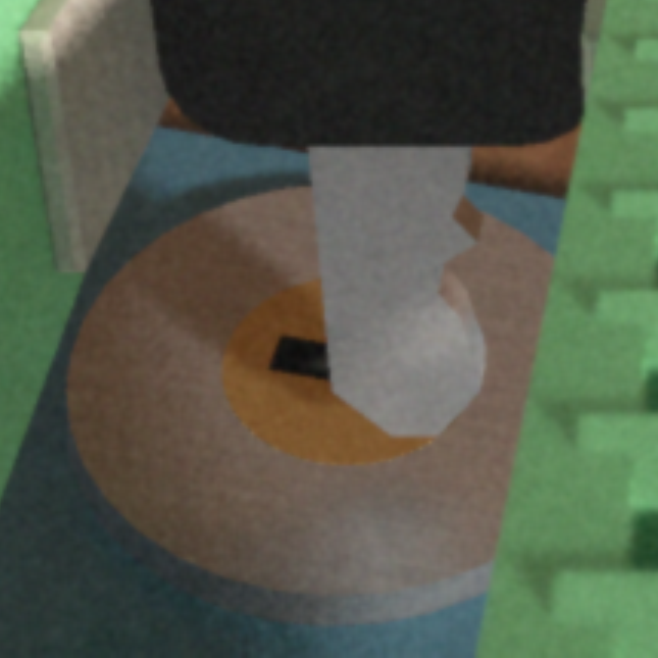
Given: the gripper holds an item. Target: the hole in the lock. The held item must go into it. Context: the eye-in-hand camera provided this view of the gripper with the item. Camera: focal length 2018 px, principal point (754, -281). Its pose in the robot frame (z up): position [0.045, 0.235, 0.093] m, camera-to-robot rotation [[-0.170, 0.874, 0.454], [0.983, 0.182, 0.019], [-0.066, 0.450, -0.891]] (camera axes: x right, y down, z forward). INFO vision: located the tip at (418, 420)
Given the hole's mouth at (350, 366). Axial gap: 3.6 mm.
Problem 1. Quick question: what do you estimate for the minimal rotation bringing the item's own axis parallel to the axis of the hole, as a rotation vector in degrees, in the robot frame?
[0, 5, -10]

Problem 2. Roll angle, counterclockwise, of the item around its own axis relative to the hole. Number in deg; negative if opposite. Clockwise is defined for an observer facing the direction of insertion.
3

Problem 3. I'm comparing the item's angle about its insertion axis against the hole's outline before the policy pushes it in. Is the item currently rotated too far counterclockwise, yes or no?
Yes.

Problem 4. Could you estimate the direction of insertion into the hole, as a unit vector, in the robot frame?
[1.00, 0.00, 0.00]

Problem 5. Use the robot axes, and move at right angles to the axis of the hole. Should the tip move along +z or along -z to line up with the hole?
-z

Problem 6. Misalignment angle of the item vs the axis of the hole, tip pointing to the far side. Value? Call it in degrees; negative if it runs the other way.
-6

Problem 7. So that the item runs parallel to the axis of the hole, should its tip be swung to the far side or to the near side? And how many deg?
6 degrees to the far side

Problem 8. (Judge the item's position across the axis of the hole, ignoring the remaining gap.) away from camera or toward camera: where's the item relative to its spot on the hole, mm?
toward camera, 7.0 mm

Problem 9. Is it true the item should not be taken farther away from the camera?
No

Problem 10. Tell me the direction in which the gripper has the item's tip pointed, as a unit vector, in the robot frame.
[0.98, 0.18, 0.08]

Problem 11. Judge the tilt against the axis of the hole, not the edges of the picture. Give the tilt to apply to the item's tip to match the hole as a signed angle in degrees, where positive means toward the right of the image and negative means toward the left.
-9°

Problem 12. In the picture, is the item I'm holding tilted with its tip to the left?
No
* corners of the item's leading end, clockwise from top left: (398, 405), (444, 405), (438, 435), (391, 435)
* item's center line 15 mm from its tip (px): (400, 190)
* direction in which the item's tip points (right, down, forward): [0.00, 0.93, 0.38]
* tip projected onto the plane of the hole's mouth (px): (412, 466)
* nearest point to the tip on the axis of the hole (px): (355, 321)
